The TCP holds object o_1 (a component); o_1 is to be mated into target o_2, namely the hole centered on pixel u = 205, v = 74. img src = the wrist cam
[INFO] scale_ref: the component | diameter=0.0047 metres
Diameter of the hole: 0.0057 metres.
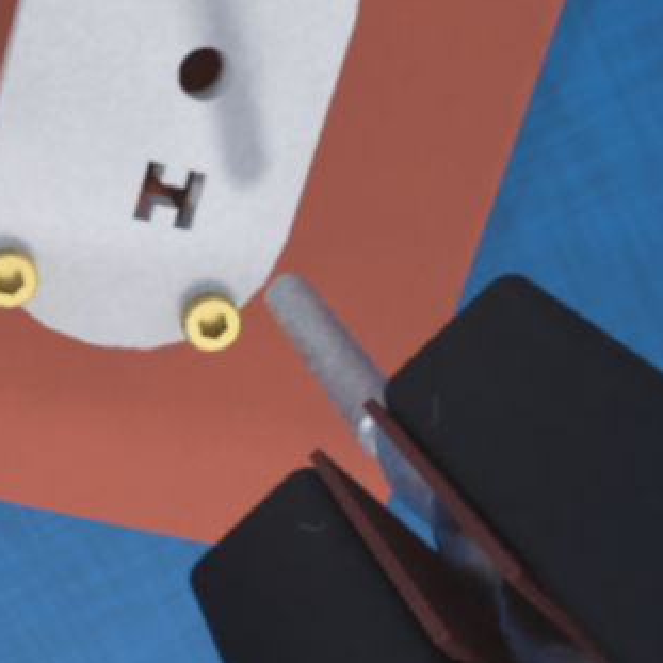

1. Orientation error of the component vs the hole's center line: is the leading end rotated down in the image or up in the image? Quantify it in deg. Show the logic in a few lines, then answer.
Leading end at x=287, y=294
50 mm back along its center line: x=481, y=557
If it were straight, that would be at x=503, y=541
The difference has a component of 15.7 px down in the image
At about 14.09 px/mm, that's 15.7 / 14.09 = 1.1 mm
Its rear end leans asin(1.1 / 50) = 1° that way, so its leading end points up in the image
So: 1° up

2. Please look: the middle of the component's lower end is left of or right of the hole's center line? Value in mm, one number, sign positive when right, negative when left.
+7.1

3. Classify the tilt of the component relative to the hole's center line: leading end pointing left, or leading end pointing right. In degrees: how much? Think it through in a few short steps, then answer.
Leading end at x=287, y=294
50 mm back along its center line: x=481, y=557
If it were straight, that would be at x=503, y=541
The difference has a component of 19.8 px left
At about 15.54 px/mm, that's 19.8 / 15.54 = 1.3 mm
Its rear end leans asin(1.3 / 50) = 1° that way, so its leading end points right
So: 1° right

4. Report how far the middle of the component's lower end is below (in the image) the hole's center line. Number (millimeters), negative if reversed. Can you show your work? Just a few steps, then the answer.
Leading end at x=287, y=294, hole at x=205, y=74
Gap along the axis ≈ 10.8 mm
Pushed straight in, it lands at x=259, y=262
Its miss has a component of 188.9 px down in the image
Scale that way ≈ 9.27 px/mm
Offset = 188.9 / 9.27 = 20.4 mm
So: +20.4

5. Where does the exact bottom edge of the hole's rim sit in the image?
x=203, y=101

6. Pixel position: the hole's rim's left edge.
x=177, y=74

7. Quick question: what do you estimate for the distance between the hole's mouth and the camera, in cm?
14.6 cm

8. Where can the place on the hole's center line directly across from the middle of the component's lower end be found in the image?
x=229, y=92
